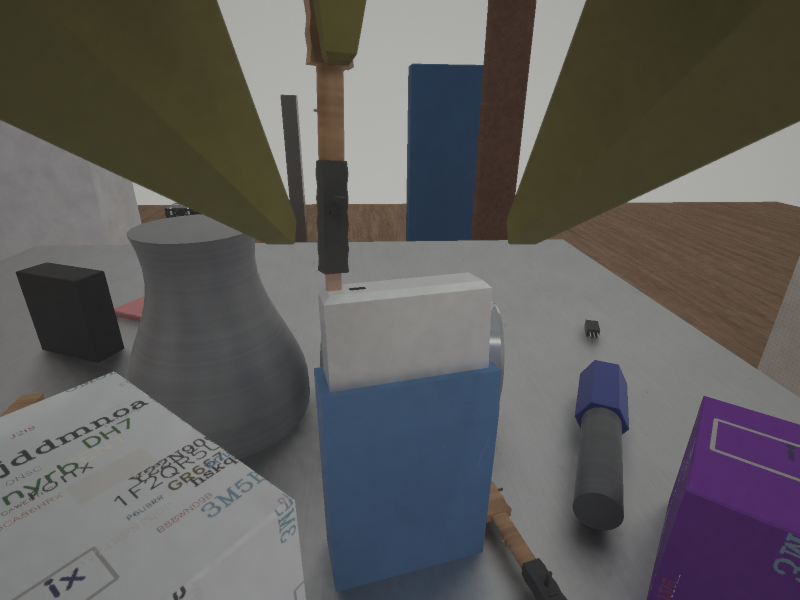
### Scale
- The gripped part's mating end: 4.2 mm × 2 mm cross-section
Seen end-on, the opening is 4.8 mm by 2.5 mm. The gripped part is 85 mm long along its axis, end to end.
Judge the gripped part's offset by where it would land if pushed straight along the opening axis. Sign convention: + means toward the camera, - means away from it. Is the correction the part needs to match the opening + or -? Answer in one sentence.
The correction is -.

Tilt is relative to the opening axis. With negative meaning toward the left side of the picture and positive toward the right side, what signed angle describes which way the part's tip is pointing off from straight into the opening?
-3°

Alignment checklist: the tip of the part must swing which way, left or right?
right

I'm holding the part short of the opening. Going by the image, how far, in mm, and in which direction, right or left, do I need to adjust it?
6.5 mm, right

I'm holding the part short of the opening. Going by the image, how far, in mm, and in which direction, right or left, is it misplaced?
6.5 mm, left

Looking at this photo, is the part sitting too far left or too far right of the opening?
It's sitting too far left.
